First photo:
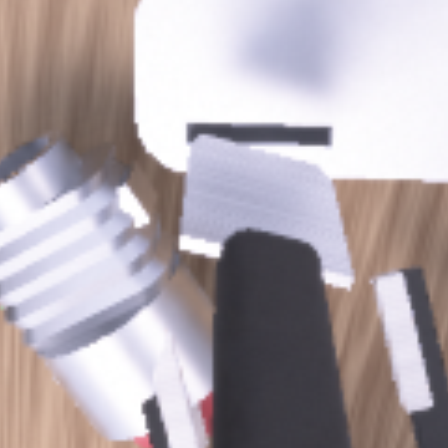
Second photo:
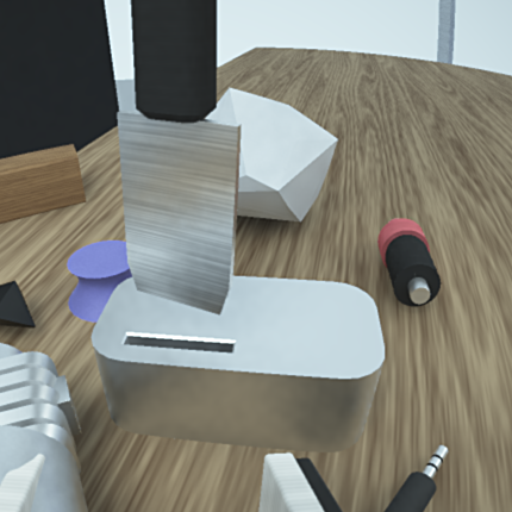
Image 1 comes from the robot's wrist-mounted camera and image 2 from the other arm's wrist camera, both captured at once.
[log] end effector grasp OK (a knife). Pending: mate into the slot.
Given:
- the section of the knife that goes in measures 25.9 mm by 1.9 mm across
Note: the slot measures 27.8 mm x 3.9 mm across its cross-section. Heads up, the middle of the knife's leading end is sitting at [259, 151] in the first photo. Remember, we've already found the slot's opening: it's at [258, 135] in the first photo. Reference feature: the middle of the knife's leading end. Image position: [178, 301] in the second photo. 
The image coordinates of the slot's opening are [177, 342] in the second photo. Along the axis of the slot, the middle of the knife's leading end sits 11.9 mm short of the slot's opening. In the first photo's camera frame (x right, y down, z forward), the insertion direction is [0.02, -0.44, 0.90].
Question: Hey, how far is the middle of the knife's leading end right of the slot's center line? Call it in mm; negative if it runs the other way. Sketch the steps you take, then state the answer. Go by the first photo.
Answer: Tip at [259, 151], slot at [258, 135]
Gap along the axis ≈ 11.9 mm
Pushed straight in, it lands at [262, 128]
Its miss has a component of 2.8 px right
Scale that way ≈ 5.2 px/mm
Offset = 2.8 / 5.2 = 0.5 mm
Answer: 0.5

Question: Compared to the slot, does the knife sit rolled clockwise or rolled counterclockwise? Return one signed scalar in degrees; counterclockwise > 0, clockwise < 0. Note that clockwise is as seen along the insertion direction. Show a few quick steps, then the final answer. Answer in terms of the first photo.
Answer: Across its tip, its midline runs from [200, 136] to [317, 166]
Matched to the slot, that would run from [198, 151] to [320, 151]
So it's rolled about 15° clockwise
Answer: -15

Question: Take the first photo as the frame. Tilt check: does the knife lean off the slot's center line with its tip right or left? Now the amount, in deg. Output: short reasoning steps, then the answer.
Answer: Tip at [259, 151]
50 mm back along its center line: [268, 282]
If it were straight, that would be at [242, 282]
The difference has a component of 26.1 px right
At about 7.15 px/mm, that's 26.1 / 7.15 = 3.7 mm
Its rear end leans asin(3.7 / 50) = 4° that way, so its tip points left
Answer: 4 degrees left

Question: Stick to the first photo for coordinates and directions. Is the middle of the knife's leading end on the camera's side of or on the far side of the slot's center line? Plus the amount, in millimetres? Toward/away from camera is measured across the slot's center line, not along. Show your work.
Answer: The first photo: tip at [259, 151], slot at [258, 135]
The second photo: tip at [178, 301], slot at [177, 342]
Let g be the gap along the axis, d the offset away from the first photo's camera, and s the offset to the right in the first photo
s ≈ 0.5 mm
In the first photo it looks 2.9 mm out along the axis: 0.35 g + 0.94 d = 2.9
In the second photo it looks 9.8 mm out along the axis: 0.76 g - 0.6 d - 0.24 s = 9.8
Solving: g = 12.0 mm, d = -1.4 mm
Answer: 1.4 mm to the camera's side
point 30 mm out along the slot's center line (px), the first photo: [250, 198]
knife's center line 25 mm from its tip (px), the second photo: [177, 205]
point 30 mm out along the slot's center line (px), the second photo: [167, 236]
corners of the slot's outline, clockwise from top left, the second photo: [127, 333], [233, 341], [232, 351], [123, 343]
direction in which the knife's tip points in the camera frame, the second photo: [0.03, 0.78, 0.62]
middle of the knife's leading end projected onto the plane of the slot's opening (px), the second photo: [181, 339]

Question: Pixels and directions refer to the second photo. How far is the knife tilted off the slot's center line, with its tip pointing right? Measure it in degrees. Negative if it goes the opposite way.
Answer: -4
